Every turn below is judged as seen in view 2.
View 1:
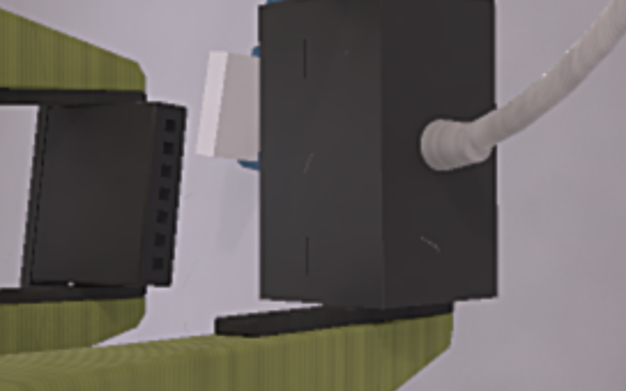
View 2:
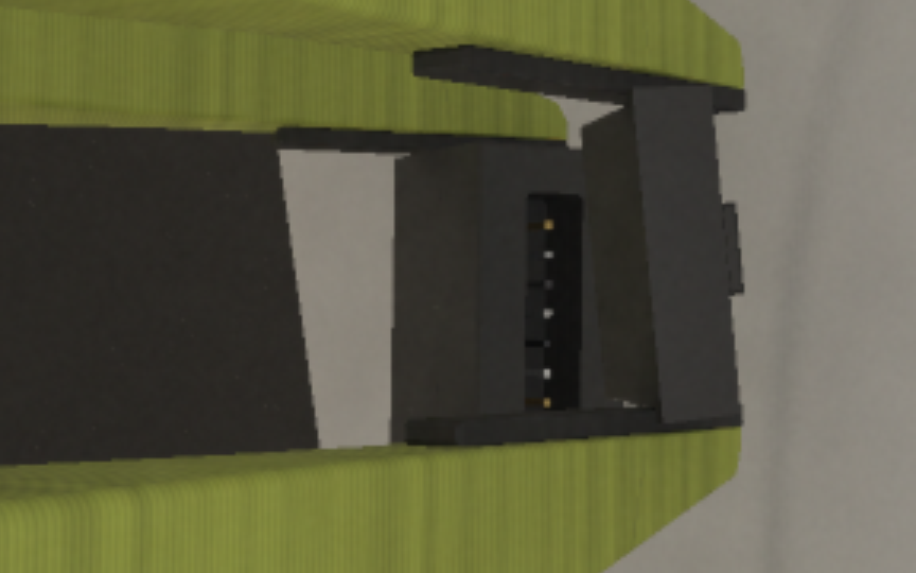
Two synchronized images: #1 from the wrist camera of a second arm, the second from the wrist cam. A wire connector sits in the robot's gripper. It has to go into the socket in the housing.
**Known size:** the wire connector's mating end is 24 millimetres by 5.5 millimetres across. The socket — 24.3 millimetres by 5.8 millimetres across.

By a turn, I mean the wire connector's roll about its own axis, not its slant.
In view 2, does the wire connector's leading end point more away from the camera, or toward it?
away
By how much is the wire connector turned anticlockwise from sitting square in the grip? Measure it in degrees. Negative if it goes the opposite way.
+6
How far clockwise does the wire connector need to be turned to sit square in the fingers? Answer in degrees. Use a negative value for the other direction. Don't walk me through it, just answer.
+6
